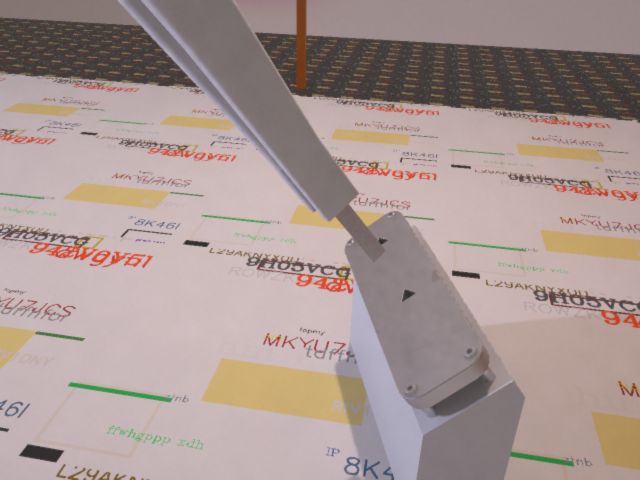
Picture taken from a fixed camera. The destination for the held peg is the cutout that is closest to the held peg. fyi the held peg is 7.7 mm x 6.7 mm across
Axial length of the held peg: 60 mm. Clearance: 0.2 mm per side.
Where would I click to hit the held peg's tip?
(377, 254)
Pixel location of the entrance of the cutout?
(407, 294)
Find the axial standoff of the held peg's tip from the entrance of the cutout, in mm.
27.4
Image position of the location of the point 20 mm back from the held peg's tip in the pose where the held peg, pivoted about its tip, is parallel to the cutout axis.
(353, 224)
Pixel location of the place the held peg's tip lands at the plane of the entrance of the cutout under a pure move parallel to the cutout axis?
(407, 292)
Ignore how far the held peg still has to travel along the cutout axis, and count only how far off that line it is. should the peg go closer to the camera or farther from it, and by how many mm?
closer to the camera, 1.4 mm
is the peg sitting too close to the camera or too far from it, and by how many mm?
too far from the camera, 1.4 mm
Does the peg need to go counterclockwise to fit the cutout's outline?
No
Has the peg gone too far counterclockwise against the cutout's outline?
Yes
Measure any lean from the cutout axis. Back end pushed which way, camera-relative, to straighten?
Away from the camera.
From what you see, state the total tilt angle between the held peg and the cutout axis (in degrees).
10
